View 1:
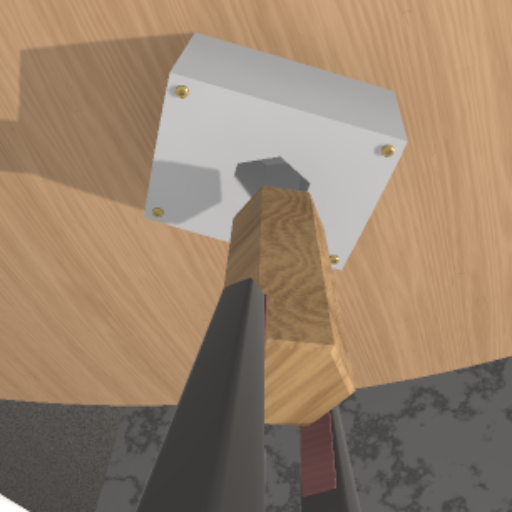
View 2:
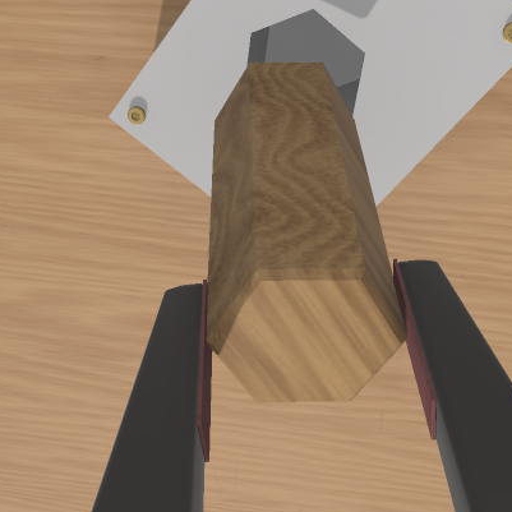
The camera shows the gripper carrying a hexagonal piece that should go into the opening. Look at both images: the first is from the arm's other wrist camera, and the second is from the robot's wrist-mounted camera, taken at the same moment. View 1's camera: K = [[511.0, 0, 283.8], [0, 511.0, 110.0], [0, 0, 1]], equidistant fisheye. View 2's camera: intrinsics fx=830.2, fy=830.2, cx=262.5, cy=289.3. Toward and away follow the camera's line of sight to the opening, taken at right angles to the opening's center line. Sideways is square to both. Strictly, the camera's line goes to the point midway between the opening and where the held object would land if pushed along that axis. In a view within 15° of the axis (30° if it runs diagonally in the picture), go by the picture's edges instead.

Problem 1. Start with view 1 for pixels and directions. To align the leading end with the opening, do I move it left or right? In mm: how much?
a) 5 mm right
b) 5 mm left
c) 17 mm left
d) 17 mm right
b
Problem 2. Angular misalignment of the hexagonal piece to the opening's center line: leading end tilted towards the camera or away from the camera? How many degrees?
away, 13 degrees
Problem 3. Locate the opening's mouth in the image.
(268, 189)
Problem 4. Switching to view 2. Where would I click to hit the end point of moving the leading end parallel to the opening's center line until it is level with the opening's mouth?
(293, 95)
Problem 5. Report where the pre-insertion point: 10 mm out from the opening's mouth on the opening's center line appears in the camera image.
(297, 87)
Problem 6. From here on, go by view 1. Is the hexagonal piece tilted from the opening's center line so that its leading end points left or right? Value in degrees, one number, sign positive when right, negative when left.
-4
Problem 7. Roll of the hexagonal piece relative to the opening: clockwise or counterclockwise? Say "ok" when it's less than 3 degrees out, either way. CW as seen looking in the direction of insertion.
clockwise
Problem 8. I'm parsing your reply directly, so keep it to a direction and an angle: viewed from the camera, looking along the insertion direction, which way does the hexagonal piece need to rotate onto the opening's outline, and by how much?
counterclockwise 23°
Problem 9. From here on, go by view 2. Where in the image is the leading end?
(284, 117)
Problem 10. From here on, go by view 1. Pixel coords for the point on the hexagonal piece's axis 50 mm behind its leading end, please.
(282, 314)
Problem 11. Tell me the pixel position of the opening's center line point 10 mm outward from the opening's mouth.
(265, 207)
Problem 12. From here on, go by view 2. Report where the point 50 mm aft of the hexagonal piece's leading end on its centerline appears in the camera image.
(297, 244)
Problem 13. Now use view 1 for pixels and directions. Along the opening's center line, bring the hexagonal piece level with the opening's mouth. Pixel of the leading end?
(282, 190)
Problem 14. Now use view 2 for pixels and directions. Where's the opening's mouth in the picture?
(302, 76)
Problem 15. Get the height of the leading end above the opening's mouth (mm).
18 mm
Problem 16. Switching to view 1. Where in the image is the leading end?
(279, 222)
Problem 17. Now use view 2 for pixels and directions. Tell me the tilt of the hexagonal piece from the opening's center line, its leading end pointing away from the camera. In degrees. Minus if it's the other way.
-5
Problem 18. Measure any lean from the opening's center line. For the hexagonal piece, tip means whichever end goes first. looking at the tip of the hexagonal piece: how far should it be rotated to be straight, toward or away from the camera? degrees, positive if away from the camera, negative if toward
+5°
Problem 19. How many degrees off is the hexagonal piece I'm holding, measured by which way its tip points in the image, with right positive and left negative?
-13°
